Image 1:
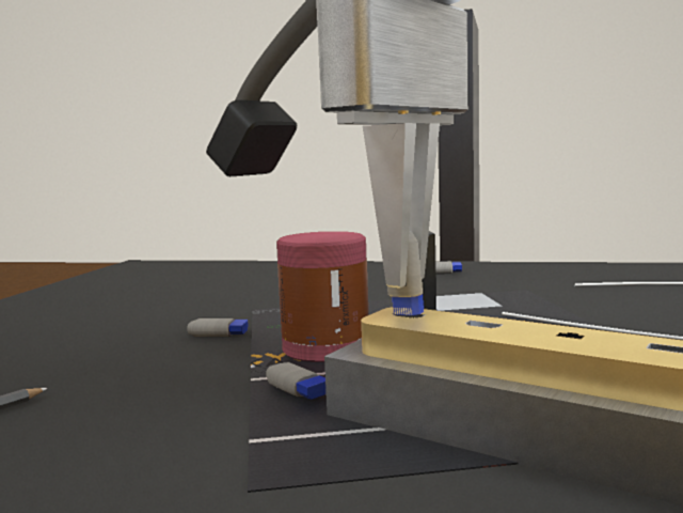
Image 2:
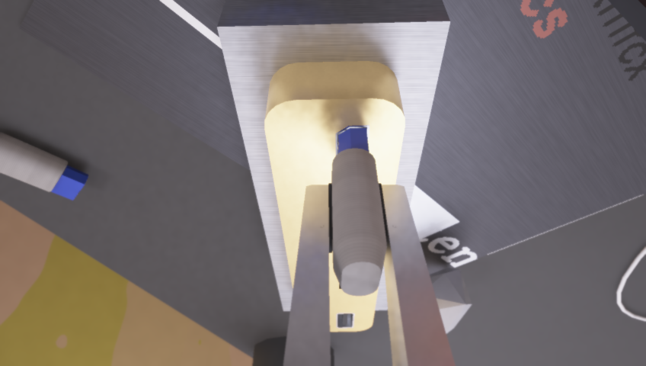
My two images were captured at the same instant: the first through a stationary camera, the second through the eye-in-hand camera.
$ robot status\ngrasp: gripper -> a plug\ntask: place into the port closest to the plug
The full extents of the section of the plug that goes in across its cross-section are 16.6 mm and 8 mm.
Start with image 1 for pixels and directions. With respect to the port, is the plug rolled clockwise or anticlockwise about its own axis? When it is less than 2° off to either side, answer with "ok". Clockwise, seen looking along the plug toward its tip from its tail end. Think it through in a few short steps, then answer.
Across its tip, its midline runs from (394,312) to (420,314)
Matched to the port, that would run from (394,313) to (420,314)
So it's rolled about 1° clockwise
So: ok

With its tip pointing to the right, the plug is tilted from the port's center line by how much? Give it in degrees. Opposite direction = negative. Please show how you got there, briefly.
Tip at (407,313)
10 mm back along its center line: (405,295)
If it were straight, that would be at (406,295)
The difference has a component of 1.3 px to the left
At about 1.85 px/mm, that's 1.3 / 1.85 = 0.7 mm
Its tail end leans asin(0.7 / 10) = 4° that way, so its tip points to the right
So: 4
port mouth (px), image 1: (407,314)
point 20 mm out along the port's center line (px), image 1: (406,279)
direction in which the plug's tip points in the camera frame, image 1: [0.11, 0.99, 0.12]
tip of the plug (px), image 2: (351,149)
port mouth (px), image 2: (351,148)
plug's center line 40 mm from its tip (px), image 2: (359,262)
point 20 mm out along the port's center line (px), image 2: (354,200)
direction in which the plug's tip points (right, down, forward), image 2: [0.00, -0.71, 0.71]
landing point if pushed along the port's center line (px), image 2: (351,147)
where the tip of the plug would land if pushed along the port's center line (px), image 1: (407,314)
